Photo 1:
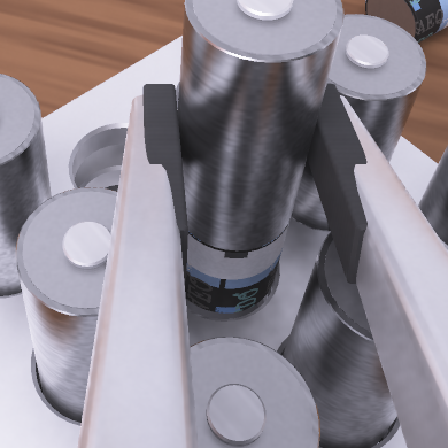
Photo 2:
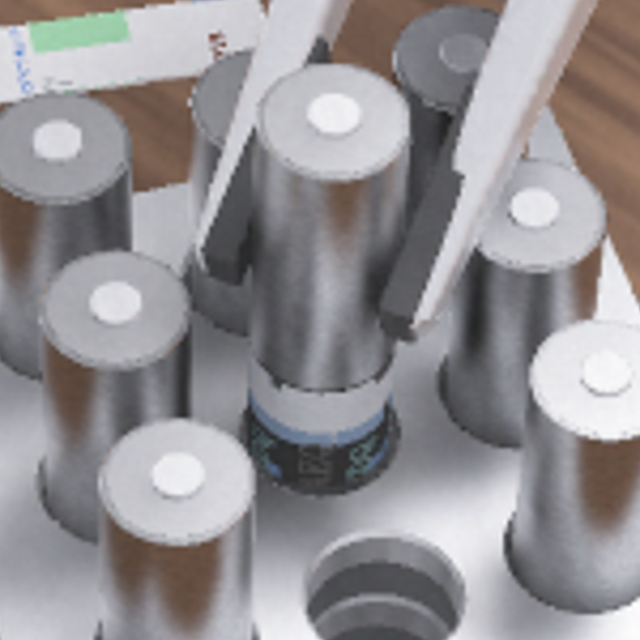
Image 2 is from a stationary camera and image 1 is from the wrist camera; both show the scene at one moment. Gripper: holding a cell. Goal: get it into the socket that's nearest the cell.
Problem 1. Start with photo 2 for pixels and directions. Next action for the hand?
It's lined up and straight, so push it straight in.
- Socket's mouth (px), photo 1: [219, 264]
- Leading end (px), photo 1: [221, 263]
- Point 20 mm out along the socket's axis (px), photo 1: [229, 209]
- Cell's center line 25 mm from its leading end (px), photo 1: [233, 192]
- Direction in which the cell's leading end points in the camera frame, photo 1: [0.00, 0.67, 0.74]
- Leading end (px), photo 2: [317, 430]
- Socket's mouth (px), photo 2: [320, 431]
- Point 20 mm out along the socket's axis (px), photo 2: [323, 348]
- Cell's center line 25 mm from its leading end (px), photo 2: [323, 325]
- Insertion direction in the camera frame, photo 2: [-0.07, 0.64, 0.77]
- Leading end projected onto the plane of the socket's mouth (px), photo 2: [317, 431]
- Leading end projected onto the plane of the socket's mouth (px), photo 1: [221, 264]
